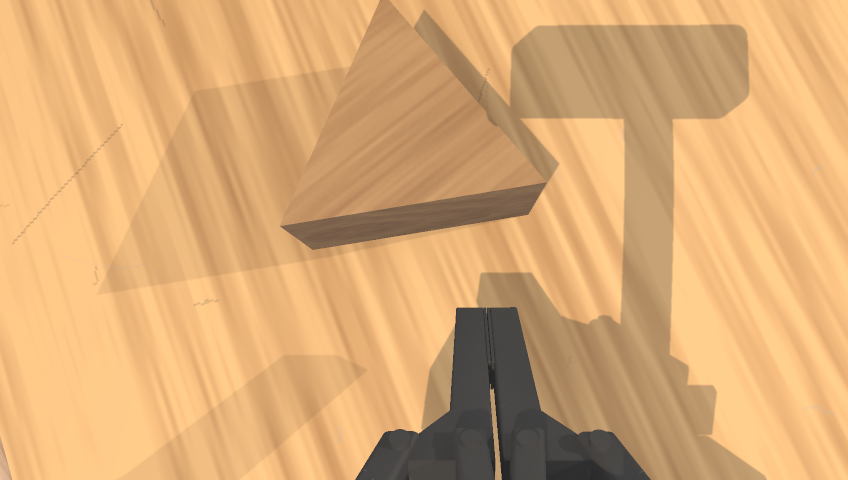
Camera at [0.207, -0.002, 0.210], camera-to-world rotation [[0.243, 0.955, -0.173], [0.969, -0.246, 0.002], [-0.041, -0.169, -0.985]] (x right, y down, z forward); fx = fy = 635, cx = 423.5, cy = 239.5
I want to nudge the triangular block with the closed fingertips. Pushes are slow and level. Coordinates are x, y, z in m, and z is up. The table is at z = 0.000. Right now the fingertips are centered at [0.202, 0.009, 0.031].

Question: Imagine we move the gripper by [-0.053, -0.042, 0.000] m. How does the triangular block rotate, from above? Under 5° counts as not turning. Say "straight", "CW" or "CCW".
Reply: CW
